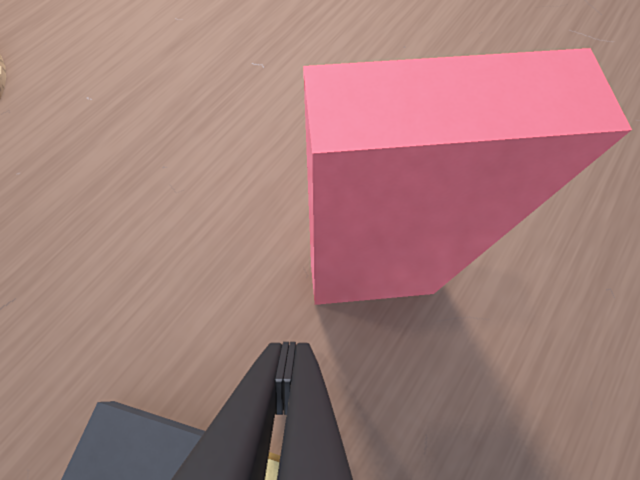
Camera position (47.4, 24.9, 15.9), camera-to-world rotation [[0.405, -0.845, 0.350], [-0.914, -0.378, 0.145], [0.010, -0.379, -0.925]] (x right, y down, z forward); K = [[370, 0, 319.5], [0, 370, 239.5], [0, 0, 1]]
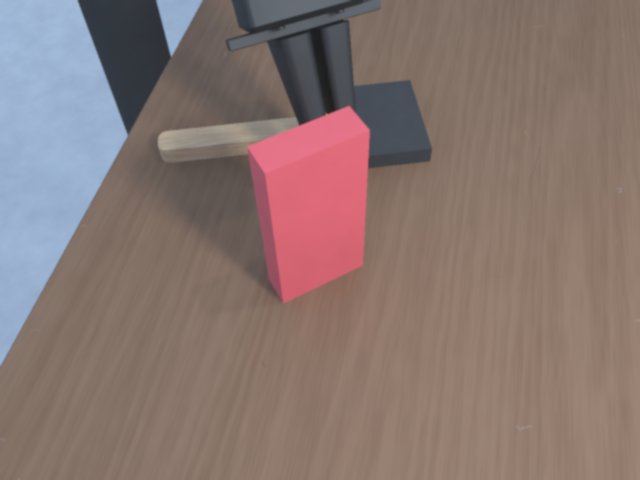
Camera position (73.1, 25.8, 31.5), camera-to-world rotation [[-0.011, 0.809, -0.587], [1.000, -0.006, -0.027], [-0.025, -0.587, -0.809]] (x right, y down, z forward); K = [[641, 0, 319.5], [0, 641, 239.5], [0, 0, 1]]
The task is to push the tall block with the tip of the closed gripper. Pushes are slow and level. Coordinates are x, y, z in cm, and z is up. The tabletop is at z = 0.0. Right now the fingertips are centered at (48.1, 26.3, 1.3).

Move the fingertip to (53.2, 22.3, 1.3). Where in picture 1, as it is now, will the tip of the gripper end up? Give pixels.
(431, 279)

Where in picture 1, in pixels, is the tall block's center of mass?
(396, 228)

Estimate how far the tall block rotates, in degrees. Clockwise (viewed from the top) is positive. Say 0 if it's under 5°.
-13

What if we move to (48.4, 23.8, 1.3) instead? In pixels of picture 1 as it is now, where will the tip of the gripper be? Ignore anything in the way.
(355, 376)
